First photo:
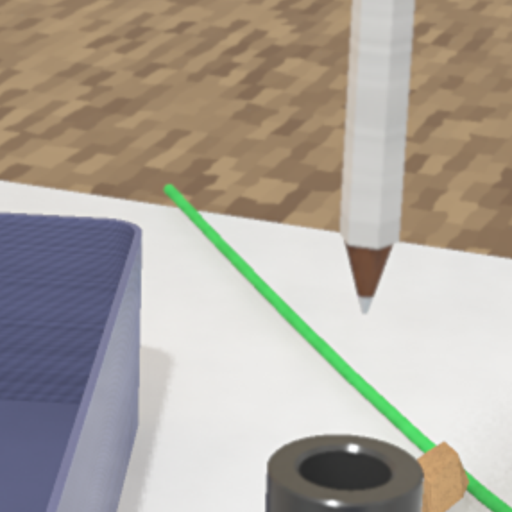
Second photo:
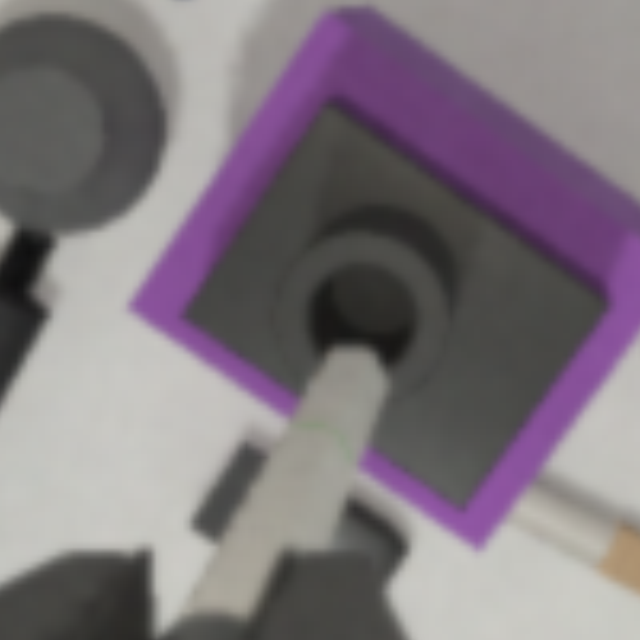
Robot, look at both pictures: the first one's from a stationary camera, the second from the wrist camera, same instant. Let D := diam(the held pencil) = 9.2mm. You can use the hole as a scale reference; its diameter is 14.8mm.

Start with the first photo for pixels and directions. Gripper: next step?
It's lined up and straight, so push it straight in.
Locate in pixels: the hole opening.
x=345, y=467
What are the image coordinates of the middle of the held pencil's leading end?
x=364, y=313
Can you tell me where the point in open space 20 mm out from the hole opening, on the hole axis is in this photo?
x=352, y=350
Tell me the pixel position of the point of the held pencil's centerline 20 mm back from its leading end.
x=372, y=188
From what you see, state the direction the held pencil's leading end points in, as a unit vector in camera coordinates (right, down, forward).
[-0.05, 0.94, 0.33]
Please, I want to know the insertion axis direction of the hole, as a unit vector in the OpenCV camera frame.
[-0.05, 0.94, 0.33]
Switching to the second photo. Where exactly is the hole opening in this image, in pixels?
x=361, y=320
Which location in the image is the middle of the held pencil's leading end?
x=359, y=364
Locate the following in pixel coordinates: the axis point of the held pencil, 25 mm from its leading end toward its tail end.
x=342, y=399
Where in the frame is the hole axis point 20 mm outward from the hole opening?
x=349, y=342
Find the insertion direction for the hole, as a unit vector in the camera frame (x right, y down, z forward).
[0.00, -0.26, 0.97]
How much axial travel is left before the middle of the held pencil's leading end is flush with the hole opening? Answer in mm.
27 mm
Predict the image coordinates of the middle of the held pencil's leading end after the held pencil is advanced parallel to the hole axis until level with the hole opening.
x=374, y=332
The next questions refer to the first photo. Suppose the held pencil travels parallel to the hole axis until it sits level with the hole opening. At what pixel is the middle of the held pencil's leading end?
x=354, y=473
